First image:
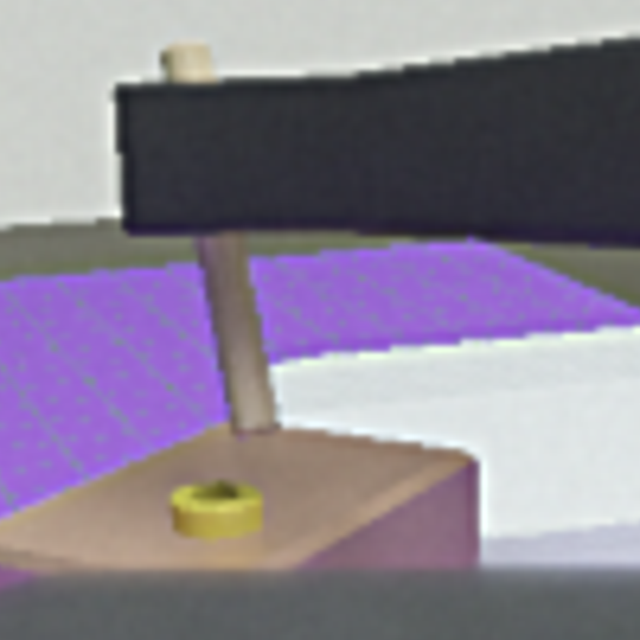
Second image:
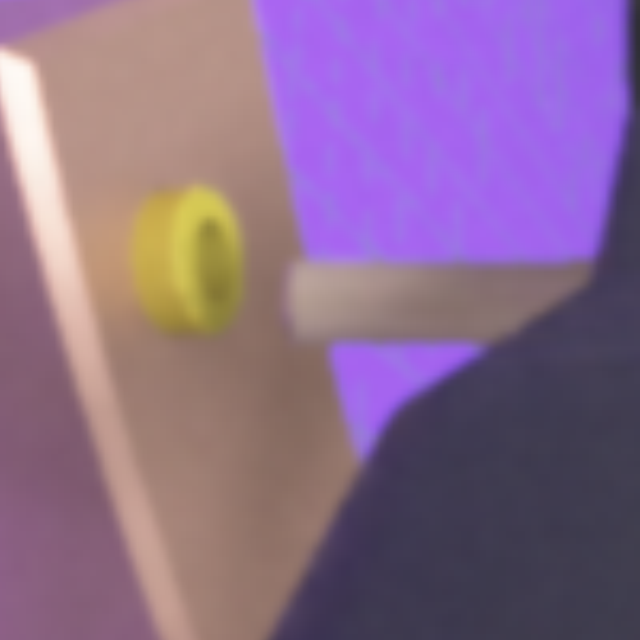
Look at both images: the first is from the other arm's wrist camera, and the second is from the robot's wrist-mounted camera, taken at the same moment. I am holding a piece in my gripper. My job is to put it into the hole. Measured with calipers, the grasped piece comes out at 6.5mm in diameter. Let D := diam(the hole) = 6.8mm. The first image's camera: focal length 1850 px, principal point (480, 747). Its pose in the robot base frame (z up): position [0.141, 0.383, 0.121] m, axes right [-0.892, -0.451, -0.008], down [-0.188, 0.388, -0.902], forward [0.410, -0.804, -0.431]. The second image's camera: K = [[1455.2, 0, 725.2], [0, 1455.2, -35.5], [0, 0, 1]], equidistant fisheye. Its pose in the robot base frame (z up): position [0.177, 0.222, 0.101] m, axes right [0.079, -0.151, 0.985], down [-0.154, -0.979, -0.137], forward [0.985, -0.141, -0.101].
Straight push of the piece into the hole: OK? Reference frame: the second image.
Not yet. Swing the piece's rear end 5 deg toward the top of the picture and 19 deg toward the viewer, pivoting on its tip. Move the piece 4 mm toward the top of the picture and 5 mm away from the viewer. Then push it straight in.
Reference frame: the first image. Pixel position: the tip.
(256, 434)
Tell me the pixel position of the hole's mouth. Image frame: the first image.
(215, 494)
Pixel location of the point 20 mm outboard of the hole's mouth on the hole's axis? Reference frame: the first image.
(204, 343)
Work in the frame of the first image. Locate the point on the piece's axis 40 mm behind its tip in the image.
(197, 119)
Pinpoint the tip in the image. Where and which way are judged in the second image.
(285, 301)
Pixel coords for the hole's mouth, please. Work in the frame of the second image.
(213, 260)
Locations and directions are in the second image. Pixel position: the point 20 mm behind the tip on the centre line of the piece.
(547, 300)
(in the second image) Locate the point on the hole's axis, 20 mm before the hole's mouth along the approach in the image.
(445, 239)
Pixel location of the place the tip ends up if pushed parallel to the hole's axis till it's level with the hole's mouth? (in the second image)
(189, 308)
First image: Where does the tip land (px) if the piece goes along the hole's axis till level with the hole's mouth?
(260, 496)
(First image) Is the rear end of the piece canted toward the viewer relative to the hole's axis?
No
